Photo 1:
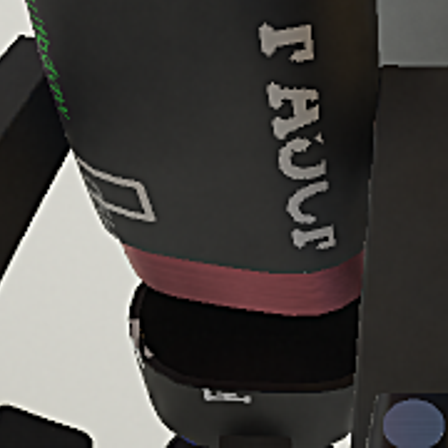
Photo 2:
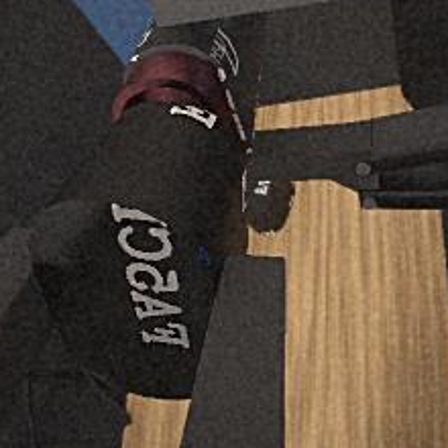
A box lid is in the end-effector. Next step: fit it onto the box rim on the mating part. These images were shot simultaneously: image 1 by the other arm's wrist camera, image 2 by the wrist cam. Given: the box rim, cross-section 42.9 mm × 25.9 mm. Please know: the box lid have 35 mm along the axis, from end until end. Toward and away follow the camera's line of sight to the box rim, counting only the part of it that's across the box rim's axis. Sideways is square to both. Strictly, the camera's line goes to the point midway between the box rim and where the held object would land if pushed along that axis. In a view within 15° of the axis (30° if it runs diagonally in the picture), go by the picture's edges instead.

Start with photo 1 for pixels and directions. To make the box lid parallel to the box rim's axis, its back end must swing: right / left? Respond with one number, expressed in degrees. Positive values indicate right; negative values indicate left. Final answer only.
9

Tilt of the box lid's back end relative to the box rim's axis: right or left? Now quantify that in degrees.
9° left

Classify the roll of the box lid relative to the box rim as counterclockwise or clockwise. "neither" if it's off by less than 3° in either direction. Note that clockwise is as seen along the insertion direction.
Clockwise

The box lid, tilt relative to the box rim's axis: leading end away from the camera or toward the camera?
Toward

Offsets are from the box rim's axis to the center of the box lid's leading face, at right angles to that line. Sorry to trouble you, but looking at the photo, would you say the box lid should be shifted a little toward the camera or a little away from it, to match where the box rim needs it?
away

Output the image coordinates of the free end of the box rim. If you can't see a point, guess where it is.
(249, 247)

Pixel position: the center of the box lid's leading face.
(257, 321)

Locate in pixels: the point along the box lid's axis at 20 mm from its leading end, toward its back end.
(257, 365)

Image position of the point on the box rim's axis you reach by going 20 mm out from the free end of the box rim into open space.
(267, 310)

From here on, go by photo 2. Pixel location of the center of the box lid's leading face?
(177, 201)

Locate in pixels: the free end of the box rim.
(177, 152)

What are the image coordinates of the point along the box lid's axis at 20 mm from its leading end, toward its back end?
(151, 261)

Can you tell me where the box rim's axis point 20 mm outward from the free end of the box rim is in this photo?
(161, 210)

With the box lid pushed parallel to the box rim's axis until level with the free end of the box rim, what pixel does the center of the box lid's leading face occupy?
(191, 147)

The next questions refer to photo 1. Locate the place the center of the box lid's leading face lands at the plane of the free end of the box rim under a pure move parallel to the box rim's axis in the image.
(239, 264)

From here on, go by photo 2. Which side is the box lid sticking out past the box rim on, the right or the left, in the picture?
right

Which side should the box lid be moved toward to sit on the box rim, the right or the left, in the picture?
left
